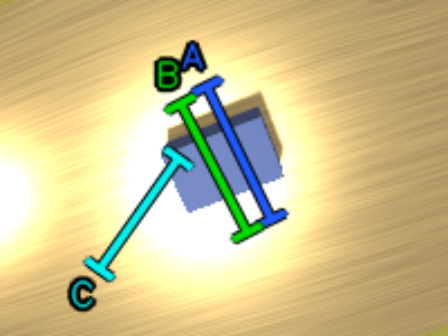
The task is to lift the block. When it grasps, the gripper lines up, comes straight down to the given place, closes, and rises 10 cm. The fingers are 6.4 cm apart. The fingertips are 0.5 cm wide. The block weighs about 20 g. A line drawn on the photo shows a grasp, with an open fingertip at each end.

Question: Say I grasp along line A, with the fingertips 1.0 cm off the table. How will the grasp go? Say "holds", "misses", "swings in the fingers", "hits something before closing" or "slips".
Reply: holds
